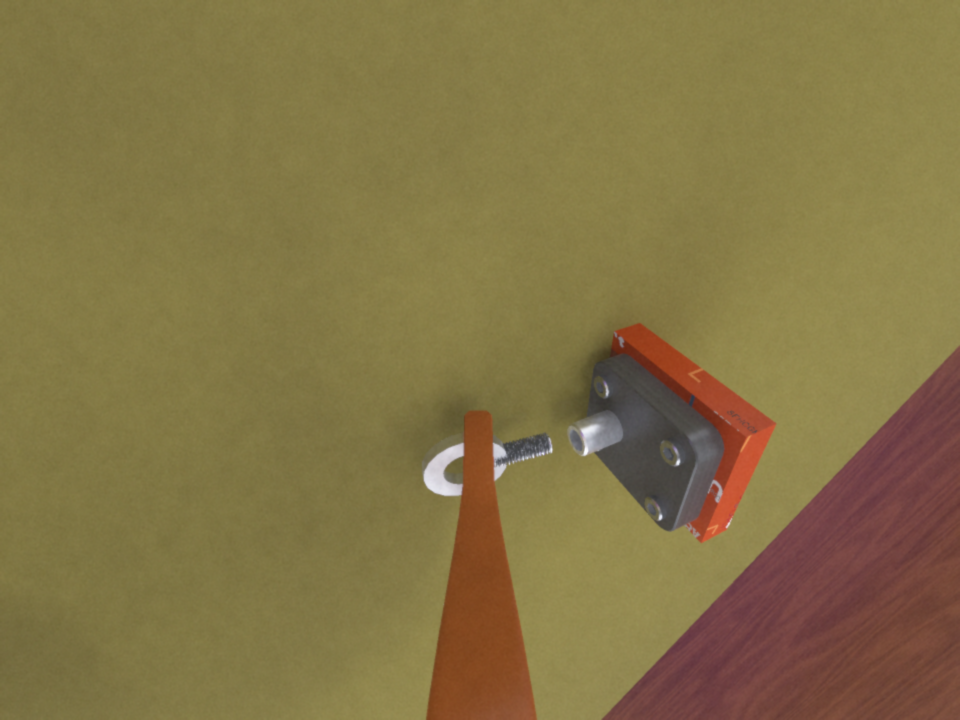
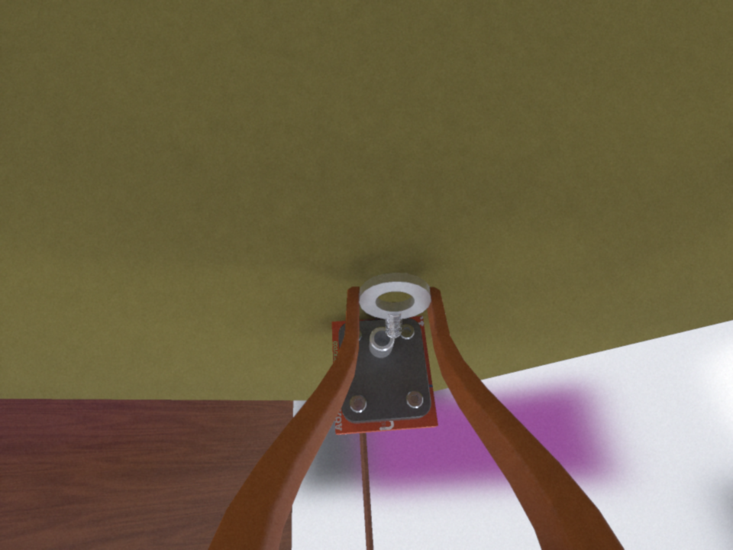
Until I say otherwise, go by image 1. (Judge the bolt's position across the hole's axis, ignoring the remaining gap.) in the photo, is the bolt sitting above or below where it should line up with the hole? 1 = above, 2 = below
1
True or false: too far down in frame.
False
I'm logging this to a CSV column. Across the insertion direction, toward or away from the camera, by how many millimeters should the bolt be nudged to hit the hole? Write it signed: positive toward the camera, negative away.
-2.5
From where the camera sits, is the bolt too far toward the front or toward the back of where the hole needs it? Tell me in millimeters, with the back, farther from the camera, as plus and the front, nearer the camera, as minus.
-2.5 mm
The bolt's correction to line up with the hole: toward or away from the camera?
Away
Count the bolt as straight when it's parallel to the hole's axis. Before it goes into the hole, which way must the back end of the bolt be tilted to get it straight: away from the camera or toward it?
The back end must be tilted 8° toward the camera.
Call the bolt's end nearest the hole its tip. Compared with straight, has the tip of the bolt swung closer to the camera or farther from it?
closer
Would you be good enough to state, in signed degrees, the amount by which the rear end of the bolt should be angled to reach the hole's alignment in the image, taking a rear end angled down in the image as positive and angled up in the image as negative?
+7°
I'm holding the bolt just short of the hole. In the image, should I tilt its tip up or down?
Up
